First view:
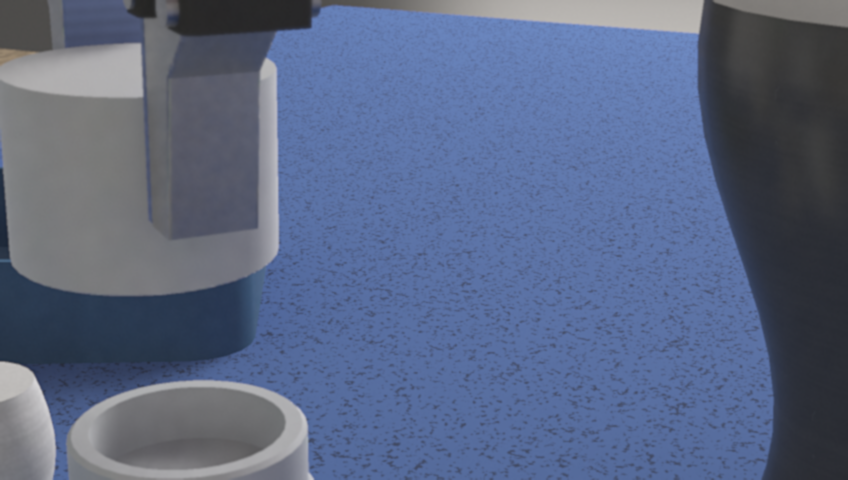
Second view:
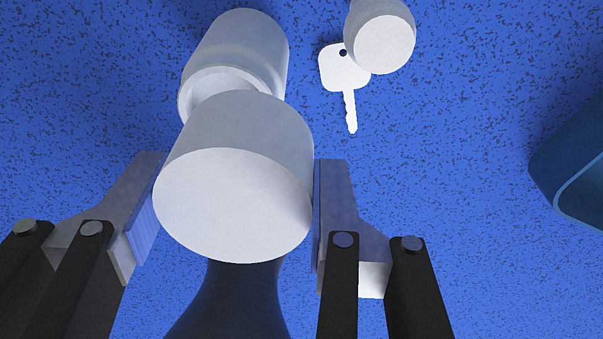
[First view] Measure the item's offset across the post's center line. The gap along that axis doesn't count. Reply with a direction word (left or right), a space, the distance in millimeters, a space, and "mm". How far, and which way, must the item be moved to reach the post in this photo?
right 5.1 mm
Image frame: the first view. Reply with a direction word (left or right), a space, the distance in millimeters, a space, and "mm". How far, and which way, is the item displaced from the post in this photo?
left 5.1 mm
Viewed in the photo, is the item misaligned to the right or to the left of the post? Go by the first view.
Left
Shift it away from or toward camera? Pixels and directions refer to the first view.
Toward
